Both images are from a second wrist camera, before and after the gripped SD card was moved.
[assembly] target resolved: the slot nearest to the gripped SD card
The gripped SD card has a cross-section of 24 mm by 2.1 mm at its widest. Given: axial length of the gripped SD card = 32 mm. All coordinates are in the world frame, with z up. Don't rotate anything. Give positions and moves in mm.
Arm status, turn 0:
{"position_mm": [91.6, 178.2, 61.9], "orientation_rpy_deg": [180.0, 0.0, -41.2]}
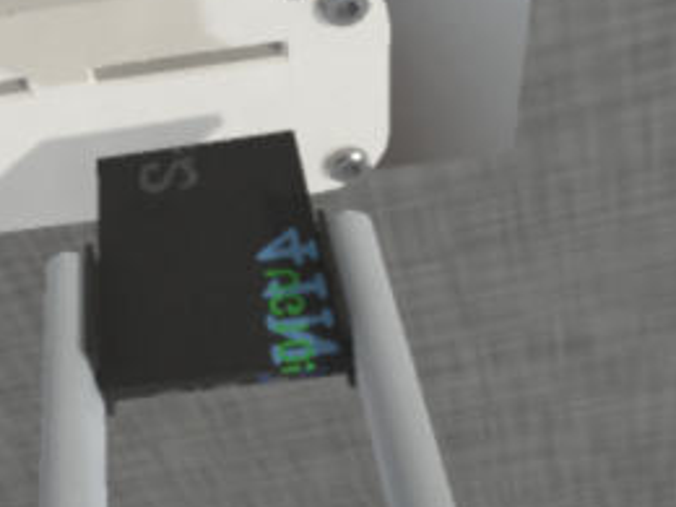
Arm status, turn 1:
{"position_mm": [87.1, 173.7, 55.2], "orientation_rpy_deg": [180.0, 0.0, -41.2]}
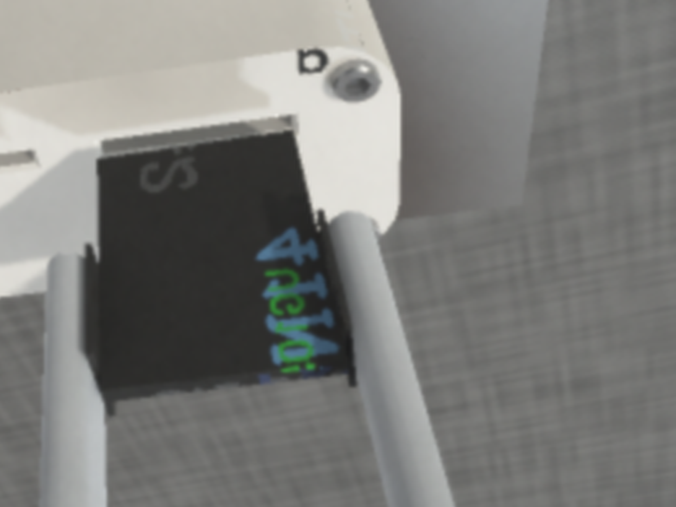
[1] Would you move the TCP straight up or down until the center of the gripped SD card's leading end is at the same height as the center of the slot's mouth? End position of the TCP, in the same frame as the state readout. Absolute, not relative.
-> [87.1, 173.7, 50.9]

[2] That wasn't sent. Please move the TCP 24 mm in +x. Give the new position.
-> [111.1, 173.7, 55.2]

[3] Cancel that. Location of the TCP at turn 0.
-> [91.6, 178.2, 61.9]

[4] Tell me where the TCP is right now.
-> [87.1, 173.7, 55.2]
